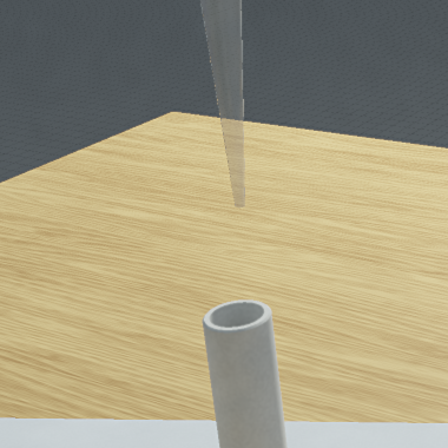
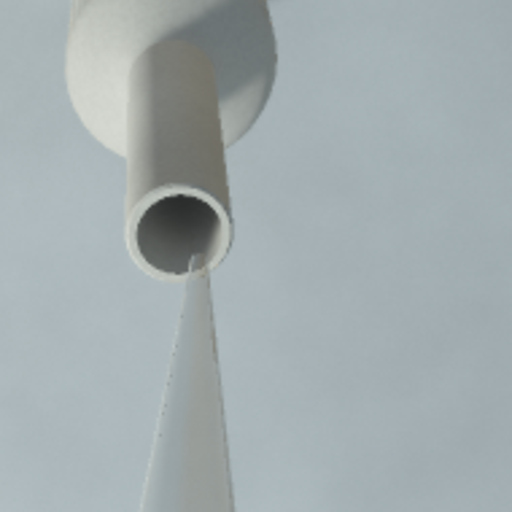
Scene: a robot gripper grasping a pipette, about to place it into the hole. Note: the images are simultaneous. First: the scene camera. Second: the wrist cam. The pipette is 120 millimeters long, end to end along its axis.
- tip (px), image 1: (240, 206)
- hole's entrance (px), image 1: (236, 314)
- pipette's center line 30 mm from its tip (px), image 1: (225, 47)
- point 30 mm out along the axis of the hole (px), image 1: (218, 172)
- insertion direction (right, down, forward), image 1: [0.05, 0.95, 0.31]
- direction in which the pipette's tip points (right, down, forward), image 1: [0.04, 0.97, 0.25]
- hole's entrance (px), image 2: (179, 235)
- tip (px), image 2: (199, 260)
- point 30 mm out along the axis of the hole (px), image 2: (185, 349)
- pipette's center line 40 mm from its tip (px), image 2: (189, 470)
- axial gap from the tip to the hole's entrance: 25.8 mm
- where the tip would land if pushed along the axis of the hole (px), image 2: (192, 169)
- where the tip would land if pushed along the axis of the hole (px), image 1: (255, 330)

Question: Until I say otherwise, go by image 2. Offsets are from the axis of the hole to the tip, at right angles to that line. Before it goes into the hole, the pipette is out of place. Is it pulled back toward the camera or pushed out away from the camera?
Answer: Pulled back

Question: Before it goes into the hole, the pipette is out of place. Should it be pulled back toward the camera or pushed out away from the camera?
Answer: Pushed out

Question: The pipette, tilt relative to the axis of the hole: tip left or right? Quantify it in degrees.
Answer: right, 3°

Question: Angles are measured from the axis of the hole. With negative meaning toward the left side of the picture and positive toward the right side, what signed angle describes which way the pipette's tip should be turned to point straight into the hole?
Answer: -3°

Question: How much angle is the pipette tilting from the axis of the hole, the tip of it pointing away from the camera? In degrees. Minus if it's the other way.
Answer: -2

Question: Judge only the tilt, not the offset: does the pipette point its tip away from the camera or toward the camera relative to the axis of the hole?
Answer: toward

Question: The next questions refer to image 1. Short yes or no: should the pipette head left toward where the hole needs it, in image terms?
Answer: Yes
